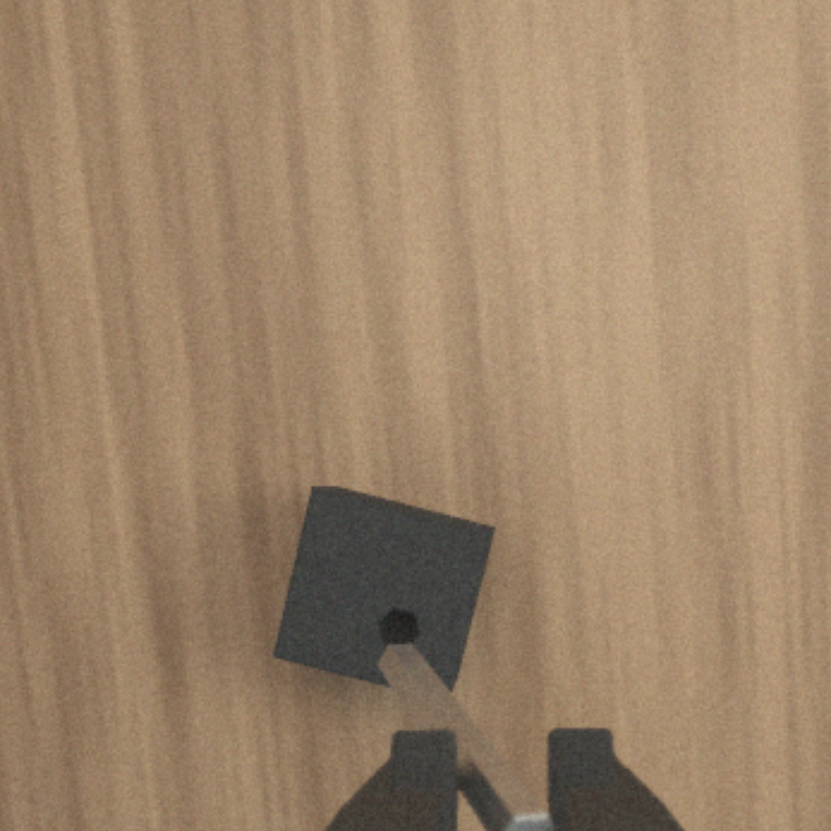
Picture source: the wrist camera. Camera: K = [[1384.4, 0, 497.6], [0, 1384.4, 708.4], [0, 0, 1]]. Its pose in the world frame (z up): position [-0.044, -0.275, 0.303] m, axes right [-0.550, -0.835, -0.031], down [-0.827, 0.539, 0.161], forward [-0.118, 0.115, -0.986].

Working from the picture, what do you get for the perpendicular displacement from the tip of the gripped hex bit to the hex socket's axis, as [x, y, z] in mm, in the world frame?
[3.3, 1.5, 0.0]
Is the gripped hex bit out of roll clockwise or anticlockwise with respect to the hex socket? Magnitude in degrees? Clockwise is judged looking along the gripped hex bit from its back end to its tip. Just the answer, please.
Anticlockwise, 15°
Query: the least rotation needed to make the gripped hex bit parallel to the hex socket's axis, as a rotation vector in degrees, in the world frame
[-9, 15, 0]
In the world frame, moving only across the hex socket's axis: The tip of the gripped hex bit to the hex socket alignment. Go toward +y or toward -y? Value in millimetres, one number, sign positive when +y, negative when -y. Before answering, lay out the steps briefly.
Move to the right ≈ -3.1 mm, along [-0.55, -0.84, 0.00]
Move toward the bottom of the picture ≈ -1.9 mm, along [-0.84, 0.55, 0.00]
y: -3.1 × -0.84 + -1.9 × 0.55 = 1.6 mm
Final answer: +1.6
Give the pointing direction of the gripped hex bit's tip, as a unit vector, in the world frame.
[0.26, 0.16, -0.95]
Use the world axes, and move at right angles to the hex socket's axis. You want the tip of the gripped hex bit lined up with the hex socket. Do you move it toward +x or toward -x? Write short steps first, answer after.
Move to the right ≈ -3.1 mm, along [-0.55, -0.84, 0.00]
Move toward the bottom of the picture ≈ -1.9 mm, along [-0.84, 0.55, 0.00]
x: -3.1 × -0.55 + -1.9 × -0.84 = 3.3 mm
Final answer: +x
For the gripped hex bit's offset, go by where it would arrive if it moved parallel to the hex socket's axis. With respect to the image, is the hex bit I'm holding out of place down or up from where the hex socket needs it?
down
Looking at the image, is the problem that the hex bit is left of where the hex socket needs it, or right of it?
It's right of it.
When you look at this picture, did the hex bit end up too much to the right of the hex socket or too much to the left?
right
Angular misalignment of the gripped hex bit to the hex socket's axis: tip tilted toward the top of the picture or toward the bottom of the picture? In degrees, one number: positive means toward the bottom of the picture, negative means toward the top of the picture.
-7
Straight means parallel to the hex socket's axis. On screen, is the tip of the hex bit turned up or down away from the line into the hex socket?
up
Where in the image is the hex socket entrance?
(398, 629)
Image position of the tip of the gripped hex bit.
(400, 663)
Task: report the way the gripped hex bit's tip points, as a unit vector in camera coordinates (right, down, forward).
[-0.25, -0.28, 0.93]
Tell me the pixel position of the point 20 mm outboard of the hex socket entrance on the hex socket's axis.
(385, 643)
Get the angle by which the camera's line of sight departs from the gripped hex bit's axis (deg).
18°
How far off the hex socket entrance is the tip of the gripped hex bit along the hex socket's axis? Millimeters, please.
Can't tell exactly when looking along the axis: about 20 to 44 mm. A side view would help.
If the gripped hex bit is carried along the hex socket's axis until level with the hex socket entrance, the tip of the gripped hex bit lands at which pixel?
(417, 641)
